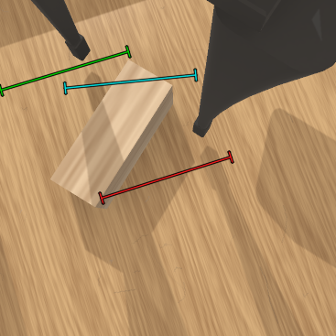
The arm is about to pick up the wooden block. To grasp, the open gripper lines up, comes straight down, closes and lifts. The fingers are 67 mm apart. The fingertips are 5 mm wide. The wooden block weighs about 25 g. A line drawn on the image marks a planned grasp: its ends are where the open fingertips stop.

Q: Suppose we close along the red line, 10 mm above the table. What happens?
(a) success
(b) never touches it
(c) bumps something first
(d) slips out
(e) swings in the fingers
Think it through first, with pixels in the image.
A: Open fingertips: [101, 198] and [230, 157]
Way in: a finger hits the wooden block at [90, 189].
Answer: c
